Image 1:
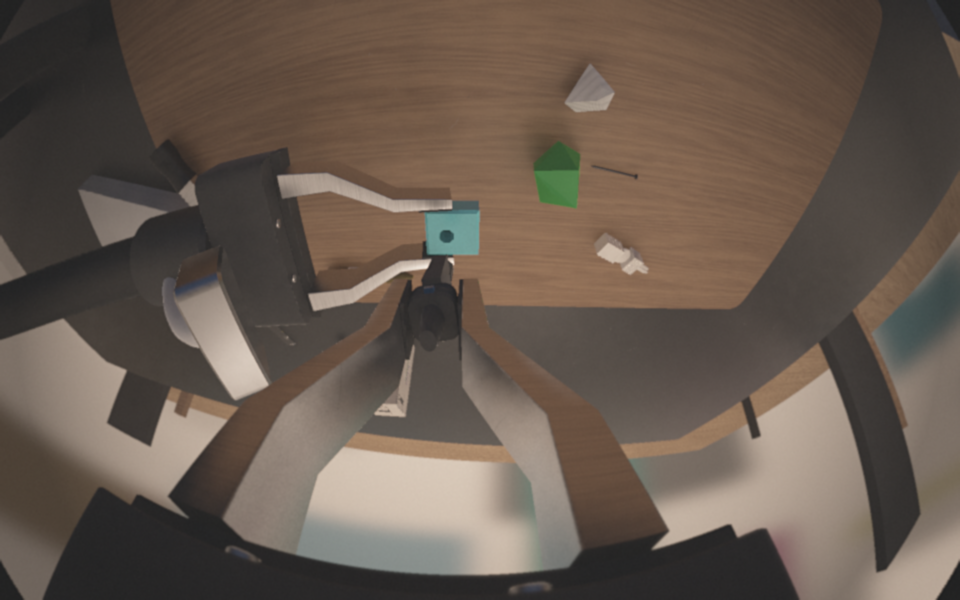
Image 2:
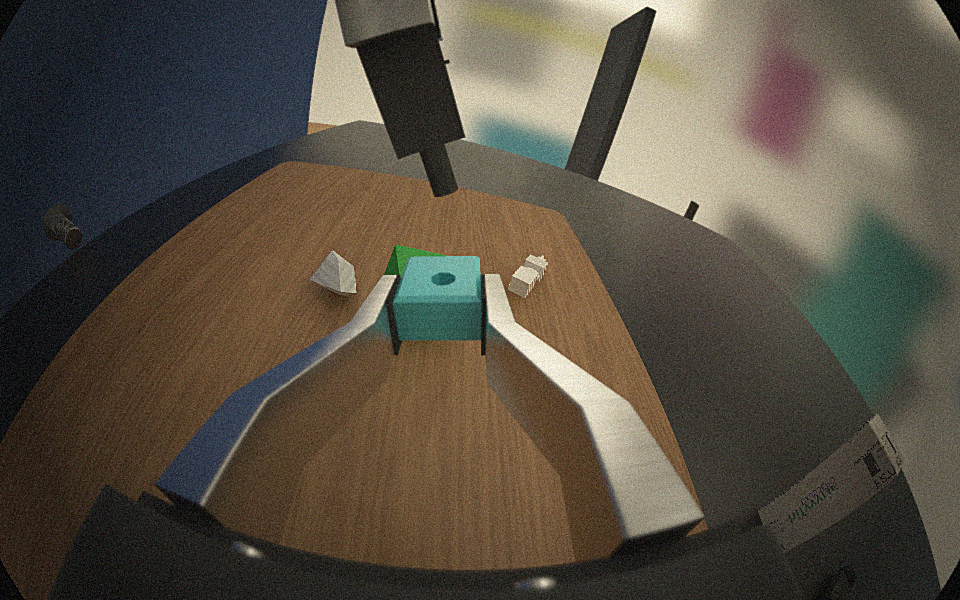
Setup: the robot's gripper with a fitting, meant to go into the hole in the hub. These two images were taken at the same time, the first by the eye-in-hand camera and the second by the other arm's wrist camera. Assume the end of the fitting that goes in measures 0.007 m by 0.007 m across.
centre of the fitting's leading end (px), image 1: (445,267)
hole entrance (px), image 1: (446,236)
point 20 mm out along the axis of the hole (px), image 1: (444,255)
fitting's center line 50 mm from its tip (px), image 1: (435,311)
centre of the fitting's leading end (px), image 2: (446,192)
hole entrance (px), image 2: (443,278)
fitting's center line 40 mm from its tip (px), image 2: (401,56)
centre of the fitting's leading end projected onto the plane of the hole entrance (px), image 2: (449,276)
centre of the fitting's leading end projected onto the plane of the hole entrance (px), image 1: (448,239)
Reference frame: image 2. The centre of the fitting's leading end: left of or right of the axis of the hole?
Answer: right
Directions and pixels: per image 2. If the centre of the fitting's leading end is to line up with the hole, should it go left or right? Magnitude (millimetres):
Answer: left, 2.1 mm
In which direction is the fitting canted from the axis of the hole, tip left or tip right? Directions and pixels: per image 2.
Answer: right
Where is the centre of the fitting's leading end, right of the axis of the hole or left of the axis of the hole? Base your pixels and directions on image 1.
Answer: right
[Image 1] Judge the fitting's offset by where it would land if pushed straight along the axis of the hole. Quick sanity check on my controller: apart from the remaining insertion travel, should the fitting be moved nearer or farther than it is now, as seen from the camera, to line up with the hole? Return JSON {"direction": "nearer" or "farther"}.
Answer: {"direction": "nearer"}
